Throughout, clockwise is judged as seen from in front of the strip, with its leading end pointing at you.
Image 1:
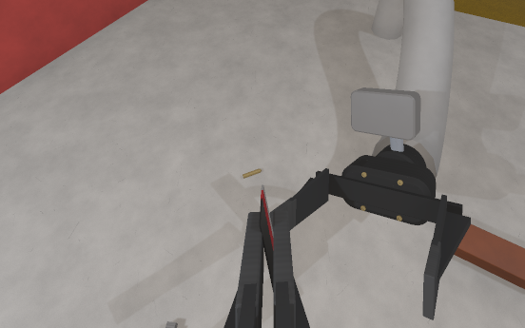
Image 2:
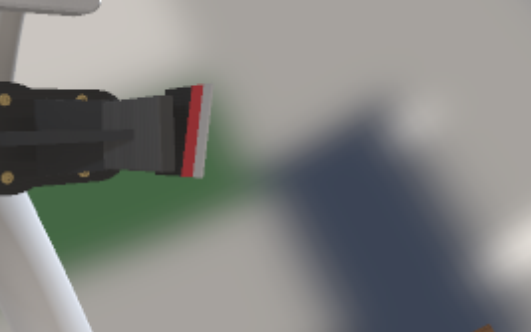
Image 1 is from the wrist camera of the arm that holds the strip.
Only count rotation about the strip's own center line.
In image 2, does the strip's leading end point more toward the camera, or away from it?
toward
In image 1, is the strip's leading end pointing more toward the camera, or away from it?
away
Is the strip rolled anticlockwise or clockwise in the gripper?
clockwise
